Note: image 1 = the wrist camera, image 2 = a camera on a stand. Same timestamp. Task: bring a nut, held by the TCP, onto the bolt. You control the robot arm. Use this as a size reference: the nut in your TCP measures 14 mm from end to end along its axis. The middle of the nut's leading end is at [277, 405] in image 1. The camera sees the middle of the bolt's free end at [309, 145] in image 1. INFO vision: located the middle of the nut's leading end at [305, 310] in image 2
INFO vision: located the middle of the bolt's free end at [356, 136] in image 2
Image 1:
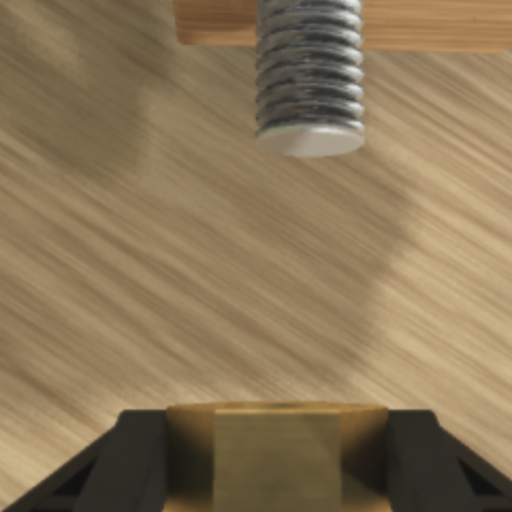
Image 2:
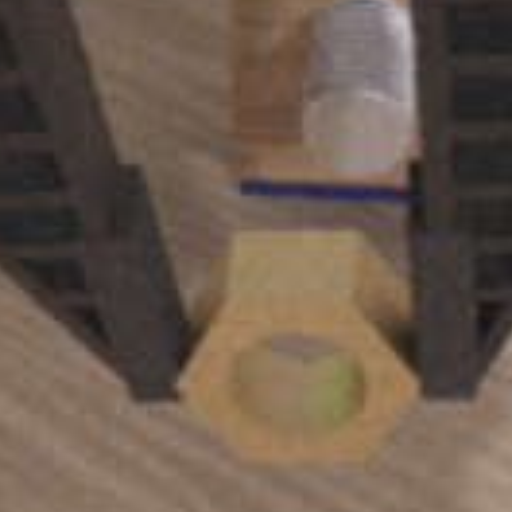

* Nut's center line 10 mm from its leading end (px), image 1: [277, 483]
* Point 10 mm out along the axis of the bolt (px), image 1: [310, 214]
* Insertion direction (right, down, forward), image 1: [0.00, -0.99, 0.16]
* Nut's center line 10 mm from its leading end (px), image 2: [299, 364]
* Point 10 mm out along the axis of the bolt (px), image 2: [352, 181]
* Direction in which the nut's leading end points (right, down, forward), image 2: [0.08, -0.67, 0.74]
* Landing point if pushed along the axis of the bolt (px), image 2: [323, 135]
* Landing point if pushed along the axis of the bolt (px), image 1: [277, 144]
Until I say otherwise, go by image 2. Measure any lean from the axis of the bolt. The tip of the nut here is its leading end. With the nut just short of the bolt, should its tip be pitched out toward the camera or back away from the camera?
Out toward the camera
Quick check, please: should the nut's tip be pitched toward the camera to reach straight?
Yes
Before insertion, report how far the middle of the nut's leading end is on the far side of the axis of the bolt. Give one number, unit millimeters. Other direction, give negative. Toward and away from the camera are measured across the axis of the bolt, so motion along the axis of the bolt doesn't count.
0.3
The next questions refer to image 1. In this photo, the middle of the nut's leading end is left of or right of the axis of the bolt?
Left
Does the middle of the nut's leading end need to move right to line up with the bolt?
Yes
